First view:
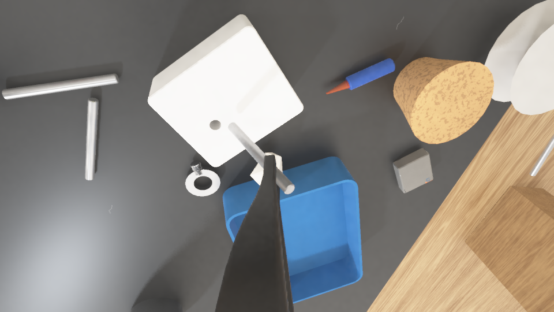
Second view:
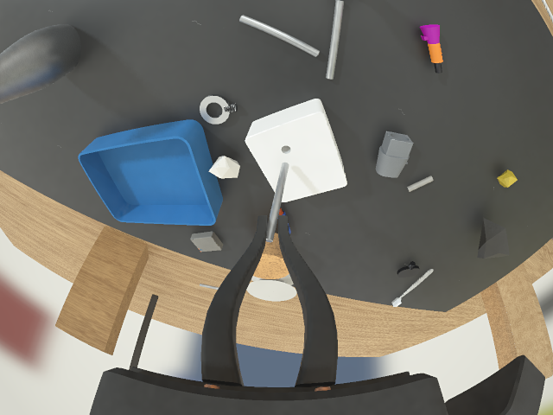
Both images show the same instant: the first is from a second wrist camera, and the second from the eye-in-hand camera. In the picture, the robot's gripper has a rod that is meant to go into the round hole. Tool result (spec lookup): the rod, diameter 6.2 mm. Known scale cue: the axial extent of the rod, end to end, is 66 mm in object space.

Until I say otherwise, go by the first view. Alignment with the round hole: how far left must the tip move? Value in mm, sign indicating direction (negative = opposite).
10.2

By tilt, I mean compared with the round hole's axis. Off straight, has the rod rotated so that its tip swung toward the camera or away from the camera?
Toward the camera

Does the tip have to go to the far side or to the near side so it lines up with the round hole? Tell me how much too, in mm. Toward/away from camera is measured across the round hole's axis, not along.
0.7 mm to the far side

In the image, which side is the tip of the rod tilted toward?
Left
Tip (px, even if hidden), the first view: (231, 126)
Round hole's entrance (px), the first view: (215, 125)
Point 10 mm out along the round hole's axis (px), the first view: (216, 132)
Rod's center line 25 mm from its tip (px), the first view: (250, 146)
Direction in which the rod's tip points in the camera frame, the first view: [-0.54, -0.55, 0.64]
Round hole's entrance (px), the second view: (286, 149)
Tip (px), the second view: (285, 164)
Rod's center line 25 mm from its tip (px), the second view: (279, 190)
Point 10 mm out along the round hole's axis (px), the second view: (285, 156)
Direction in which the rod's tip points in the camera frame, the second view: [0.20, -0.88, 0.43]
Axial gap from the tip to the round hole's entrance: 5.9 mm
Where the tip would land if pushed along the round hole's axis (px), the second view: (285, 160)
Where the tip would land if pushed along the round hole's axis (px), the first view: (230, 121)

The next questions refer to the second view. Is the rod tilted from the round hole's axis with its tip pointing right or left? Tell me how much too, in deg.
5.6° right

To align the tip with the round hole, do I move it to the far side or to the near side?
Near side
